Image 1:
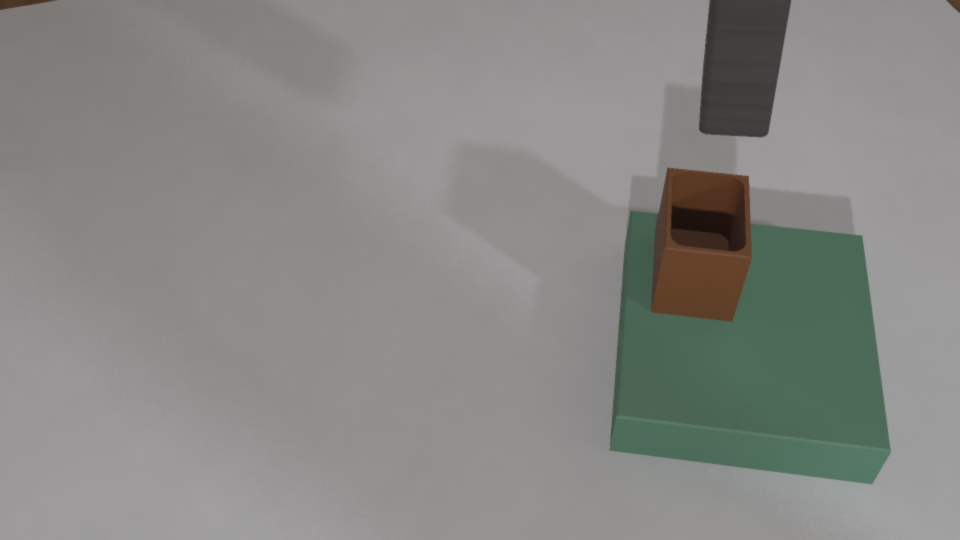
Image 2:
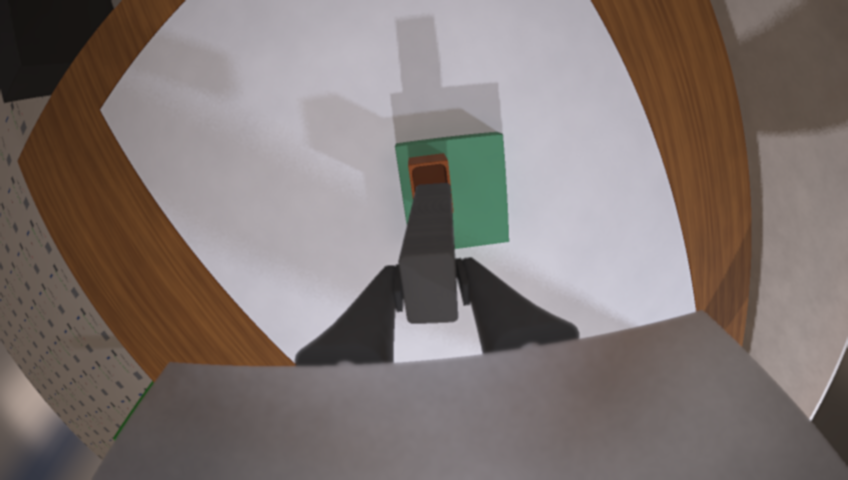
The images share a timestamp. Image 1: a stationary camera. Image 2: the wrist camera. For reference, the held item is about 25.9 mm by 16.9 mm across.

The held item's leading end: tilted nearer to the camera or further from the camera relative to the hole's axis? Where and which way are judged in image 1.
Further
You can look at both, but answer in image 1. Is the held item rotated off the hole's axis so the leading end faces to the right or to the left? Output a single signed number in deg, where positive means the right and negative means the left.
5
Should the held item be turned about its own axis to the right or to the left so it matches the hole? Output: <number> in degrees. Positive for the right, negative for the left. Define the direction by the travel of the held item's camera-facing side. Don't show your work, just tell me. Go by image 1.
2
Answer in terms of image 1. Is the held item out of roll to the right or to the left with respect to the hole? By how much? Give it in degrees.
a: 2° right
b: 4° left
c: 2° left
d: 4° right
c
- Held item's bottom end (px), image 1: (734, 101)
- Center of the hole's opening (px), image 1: (708, 210)
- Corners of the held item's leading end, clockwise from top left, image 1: (704, 67), (767, 70), (766, 137), (700, 134)
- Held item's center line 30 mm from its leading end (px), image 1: (747, 4)
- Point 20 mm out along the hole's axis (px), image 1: (720, 158)
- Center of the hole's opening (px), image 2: (431, 189)
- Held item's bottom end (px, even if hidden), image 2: (435, 208)
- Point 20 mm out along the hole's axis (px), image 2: (433, 198)
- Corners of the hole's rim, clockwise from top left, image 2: (410, 167), (445, 162), (451, 210), (417, 214)
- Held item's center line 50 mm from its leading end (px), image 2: (431, 257)
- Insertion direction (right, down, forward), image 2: [-0.03, -0.38, 0.92]
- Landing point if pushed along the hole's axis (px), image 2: (431, 189)
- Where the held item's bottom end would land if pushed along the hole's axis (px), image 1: (707, 210)
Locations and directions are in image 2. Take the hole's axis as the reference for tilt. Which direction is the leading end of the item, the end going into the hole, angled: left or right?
right
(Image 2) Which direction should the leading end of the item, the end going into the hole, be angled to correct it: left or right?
left
